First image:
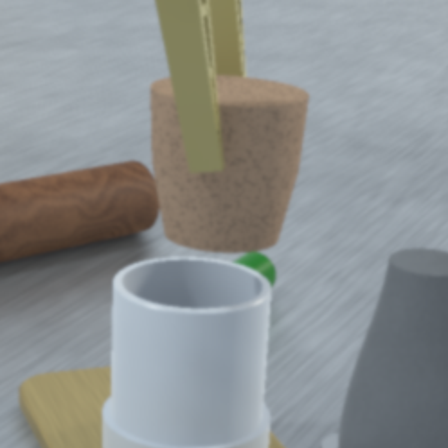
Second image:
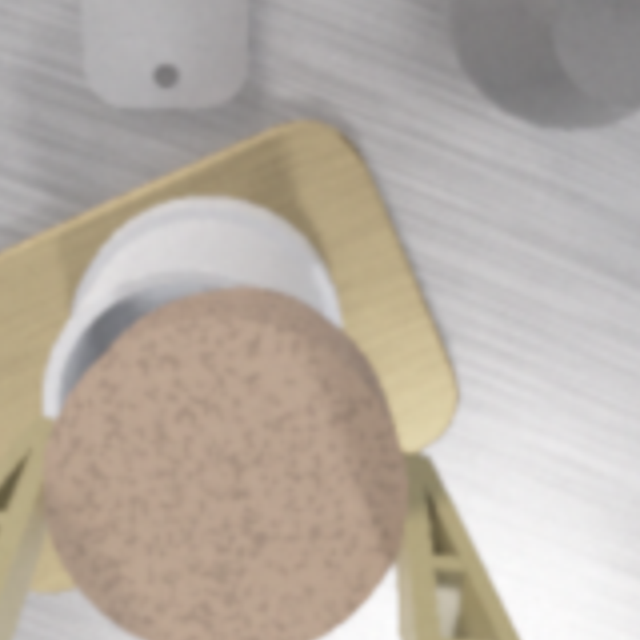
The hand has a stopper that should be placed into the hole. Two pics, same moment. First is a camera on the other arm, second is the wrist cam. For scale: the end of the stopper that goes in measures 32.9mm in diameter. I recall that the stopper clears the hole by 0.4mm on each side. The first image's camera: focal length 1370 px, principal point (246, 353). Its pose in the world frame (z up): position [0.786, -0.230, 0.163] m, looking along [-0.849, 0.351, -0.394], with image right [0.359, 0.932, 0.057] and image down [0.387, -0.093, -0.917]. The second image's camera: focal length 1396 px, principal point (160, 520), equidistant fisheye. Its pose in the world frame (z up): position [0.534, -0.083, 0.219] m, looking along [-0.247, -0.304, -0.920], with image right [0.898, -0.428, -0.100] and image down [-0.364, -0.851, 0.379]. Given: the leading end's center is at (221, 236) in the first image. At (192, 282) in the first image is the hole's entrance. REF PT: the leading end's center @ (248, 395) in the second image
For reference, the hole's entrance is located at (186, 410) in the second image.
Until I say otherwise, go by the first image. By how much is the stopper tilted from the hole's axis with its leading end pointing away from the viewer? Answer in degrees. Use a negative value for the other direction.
-2
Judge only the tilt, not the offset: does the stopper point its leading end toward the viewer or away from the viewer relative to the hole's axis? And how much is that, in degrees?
toward, 2°
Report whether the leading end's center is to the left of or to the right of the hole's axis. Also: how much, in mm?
right, 6.2 mm
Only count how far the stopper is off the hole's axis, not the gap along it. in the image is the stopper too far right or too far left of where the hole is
too far right
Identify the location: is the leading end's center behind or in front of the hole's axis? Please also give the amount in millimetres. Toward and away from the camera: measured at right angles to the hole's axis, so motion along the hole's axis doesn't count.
in front, 9.0 mm
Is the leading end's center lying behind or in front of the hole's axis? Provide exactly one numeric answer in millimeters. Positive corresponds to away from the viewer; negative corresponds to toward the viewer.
-9.0
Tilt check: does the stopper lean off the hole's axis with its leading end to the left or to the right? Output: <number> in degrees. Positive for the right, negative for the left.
0
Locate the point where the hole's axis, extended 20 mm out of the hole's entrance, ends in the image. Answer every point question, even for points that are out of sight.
(196, 202)
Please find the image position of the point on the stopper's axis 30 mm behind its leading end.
(229, 105)
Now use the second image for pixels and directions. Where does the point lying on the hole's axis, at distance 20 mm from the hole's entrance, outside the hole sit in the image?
(172, 463)
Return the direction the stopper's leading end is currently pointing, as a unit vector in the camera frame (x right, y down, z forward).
[0.13, -0.37, 0.92]
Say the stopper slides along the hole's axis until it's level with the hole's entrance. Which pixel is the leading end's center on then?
(253, 360)
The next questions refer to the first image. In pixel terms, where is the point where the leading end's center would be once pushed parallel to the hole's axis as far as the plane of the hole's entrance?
(218, 297)
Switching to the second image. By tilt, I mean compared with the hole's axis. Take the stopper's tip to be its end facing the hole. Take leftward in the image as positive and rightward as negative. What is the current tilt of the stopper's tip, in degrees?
-2°
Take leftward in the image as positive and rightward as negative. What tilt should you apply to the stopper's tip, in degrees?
2°
